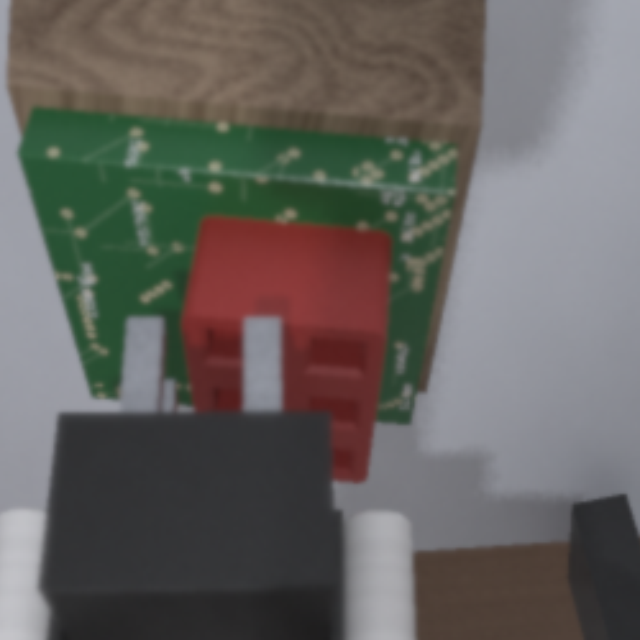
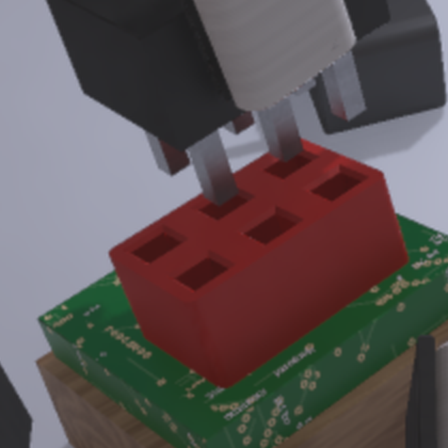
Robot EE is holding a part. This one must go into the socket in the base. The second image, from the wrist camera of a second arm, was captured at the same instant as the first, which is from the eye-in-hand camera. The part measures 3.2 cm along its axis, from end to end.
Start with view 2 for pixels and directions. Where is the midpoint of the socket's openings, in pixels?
[245, 213]
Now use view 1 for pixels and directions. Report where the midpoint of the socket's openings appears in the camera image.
[284, 409]
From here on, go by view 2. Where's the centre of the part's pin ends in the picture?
[262, 138]
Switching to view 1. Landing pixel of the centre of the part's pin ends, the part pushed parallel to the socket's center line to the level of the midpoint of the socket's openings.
[218, 356]
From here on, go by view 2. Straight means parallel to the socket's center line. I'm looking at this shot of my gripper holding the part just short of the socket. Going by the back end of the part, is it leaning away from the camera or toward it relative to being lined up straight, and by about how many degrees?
Toward the camera, 6°
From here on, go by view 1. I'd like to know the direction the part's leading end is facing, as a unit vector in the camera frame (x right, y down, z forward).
[-0.04, -0.88, 0.48]
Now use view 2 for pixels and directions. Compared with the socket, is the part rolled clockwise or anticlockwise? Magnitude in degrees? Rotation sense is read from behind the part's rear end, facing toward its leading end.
0°
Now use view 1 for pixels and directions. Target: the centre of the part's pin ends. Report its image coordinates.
[213, 388]
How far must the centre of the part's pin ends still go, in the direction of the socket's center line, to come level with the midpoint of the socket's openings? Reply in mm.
4.6 mm
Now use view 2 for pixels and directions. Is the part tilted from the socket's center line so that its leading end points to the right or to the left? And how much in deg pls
left, 1°
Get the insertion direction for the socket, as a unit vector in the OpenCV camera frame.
[0.24, 0.81, 0.54]
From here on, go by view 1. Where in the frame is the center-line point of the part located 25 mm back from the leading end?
[206, 594]
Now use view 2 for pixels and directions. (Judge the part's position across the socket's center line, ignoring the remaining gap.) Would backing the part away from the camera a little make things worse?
Yes
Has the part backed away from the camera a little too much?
Yes
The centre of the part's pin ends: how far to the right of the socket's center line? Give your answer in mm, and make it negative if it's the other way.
5.8
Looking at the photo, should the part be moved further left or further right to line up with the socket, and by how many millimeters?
Further left, 5.8 mm
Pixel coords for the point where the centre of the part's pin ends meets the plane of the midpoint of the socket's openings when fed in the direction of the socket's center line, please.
[271, 164]
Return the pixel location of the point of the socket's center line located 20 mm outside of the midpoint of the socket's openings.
[201, 90]
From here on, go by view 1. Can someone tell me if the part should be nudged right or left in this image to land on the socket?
It should be nudged right.
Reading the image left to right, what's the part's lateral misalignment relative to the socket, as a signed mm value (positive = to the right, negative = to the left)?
-8.8 mm
